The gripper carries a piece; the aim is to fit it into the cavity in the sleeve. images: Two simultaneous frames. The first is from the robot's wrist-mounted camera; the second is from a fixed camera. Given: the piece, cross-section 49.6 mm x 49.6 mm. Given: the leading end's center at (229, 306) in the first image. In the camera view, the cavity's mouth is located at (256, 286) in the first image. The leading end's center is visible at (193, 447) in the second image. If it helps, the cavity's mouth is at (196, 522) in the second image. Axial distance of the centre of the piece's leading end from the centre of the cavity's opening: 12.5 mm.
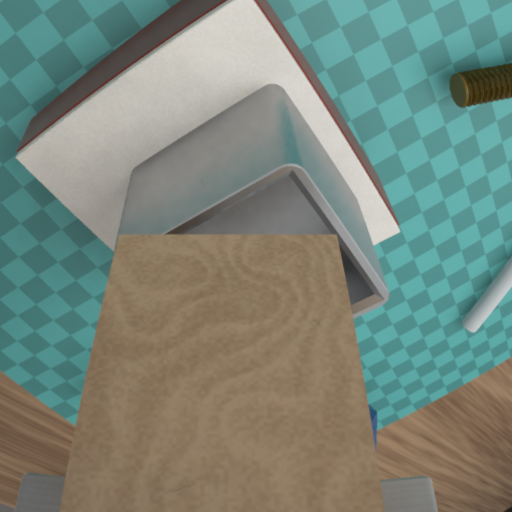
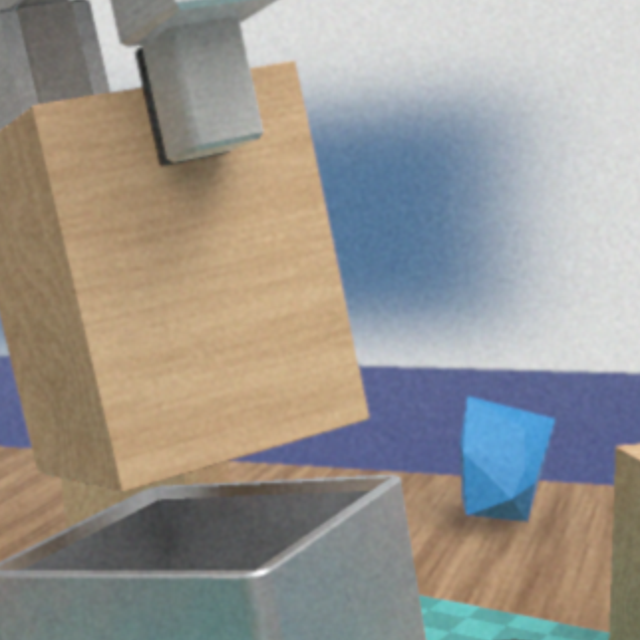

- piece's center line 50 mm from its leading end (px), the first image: (225, 490)
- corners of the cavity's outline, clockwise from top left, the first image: (125, 270), (289, 179), (376, 298), (232, 363)
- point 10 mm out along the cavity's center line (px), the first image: (258, 312)
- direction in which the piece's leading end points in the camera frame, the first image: [0.00, -0.64, 0.77]
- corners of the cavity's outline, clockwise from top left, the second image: (5, 567), (156, 490), (377, 480), (250, 566)
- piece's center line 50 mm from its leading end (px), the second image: (135, 192)
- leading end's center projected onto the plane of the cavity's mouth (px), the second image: (204, 509)
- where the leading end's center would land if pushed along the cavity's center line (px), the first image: (227, 272)
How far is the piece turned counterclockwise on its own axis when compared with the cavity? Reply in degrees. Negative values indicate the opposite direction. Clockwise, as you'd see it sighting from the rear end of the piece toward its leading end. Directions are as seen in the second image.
-34
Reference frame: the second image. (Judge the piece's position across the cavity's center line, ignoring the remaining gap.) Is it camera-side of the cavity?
No.
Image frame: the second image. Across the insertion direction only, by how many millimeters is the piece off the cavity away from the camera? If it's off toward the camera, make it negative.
+10 mm
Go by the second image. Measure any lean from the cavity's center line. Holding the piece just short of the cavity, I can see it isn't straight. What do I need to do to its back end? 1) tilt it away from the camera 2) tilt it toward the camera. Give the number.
2
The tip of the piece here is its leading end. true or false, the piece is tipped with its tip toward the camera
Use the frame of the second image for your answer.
true
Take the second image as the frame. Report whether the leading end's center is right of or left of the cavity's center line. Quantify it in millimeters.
right, 2 mm
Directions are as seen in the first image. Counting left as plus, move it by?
-8 mm
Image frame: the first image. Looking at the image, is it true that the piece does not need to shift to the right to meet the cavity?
No
